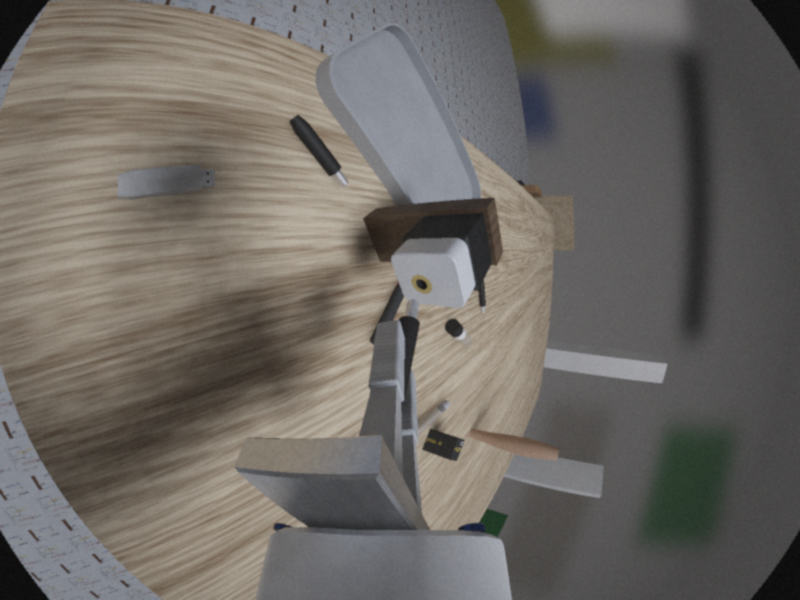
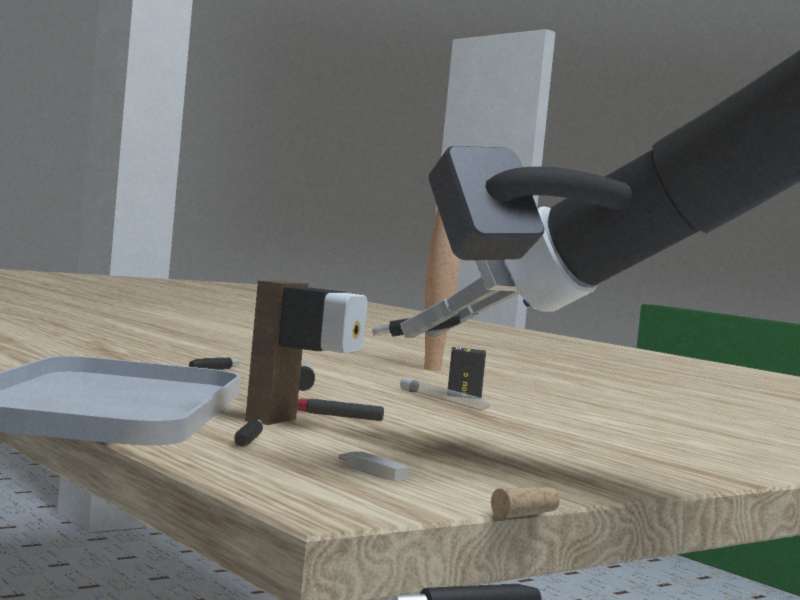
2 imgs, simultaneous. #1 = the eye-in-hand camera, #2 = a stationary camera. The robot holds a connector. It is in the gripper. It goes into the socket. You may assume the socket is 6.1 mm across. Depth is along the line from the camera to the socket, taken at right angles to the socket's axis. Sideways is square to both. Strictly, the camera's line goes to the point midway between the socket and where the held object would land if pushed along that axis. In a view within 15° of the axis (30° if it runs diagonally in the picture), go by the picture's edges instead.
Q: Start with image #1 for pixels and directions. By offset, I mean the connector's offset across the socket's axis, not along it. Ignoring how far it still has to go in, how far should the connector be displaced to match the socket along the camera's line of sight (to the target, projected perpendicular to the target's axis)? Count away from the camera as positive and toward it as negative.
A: -2 mm

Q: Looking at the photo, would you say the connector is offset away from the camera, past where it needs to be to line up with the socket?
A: Yes

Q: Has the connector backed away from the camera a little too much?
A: Yes

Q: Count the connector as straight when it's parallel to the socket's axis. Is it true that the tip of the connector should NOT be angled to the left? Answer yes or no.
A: yes

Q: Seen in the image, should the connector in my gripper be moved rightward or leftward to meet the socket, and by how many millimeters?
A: Leftward, 2 mm

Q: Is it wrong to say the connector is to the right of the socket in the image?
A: No

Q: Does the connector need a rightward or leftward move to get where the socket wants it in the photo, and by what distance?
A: Leftward, 2 mm
